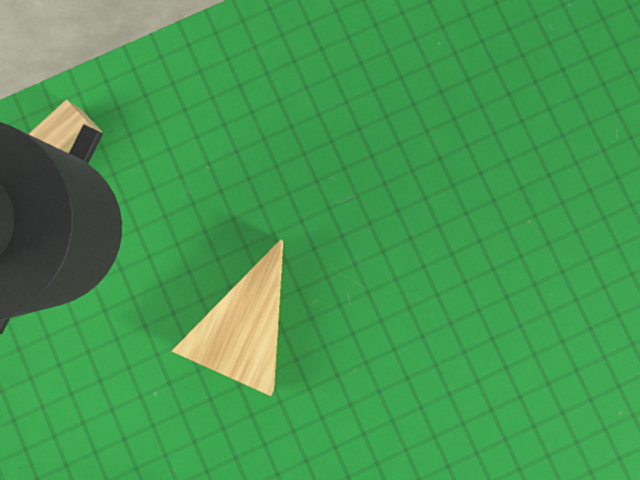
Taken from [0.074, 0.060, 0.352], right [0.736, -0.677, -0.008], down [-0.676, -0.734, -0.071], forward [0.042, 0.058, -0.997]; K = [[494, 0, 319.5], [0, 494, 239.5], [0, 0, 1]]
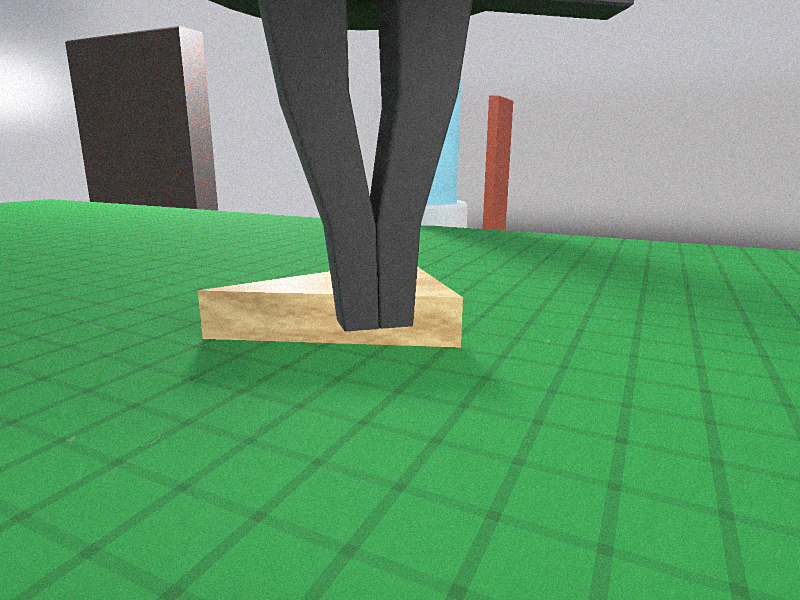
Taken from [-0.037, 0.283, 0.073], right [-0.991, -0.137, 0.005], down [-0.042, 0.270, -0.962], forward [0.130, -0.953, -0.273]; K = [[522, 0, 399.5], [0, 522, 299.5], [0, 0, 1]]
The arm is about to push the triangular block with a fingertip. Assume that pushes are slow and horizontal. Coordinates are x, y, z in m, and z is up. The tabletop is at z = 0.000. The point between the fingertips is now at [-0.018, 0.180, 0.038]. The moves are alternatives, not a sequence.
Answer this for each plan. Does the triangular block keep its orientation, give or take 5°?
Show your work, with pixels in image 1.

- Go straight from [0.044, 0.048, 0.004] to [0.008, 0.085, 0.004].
Center of mass: [243, 326]
Path: [303, 316] to [230, 312]
Looking along the push, its line passes 0.009 m right of the center of mass.
Pushing on the right turns it counterclockwise.
Answer: No

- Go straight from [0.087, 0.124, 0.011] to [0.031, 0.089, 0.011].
Center of mass: [243, 326]
Path: [276, 194] to [249, 285]
Looking along the push, its line passes 0.004 m right of the center of mass.
The fingertip meets that side 62° from head-on, so it slides along it, and the force ends up left of the center of mass.
That turns it clockwise.
Answer: No

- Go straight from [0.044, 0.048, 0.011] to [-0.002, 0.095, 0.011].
Center of mass: [243, 326]
Path: [303, 317] to [208, 311]
Looking along the push, its line passes 0.009 m right of the center of mass.
Pushing on the right turns it counterclockwise.
Answer: No

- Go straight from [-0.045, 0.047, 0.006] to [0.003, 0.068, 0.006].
Center of mass: [243, 326]
Path: [209, 405] to [240, 335]
The line of the push goes through the center of mass.
That leaves almost no lever to turn it.
Answer: Yes

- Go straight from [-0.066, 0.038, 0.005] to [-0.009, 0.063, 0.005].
Center of mass: [243, 326]
Path: [195, 437] to [232, 352]
The line of the push goes through the center of mass.
That leaves almost no lever to turn it.
Answer: Yes

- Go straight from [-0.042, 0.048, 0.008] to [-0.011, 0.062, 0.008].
Center of mass: [243, 326]
Path: [211, 401] to [231, 357]
The line of the push goes through the center of mass.
That leaves almost no lever to turn it.
Answer: Yes
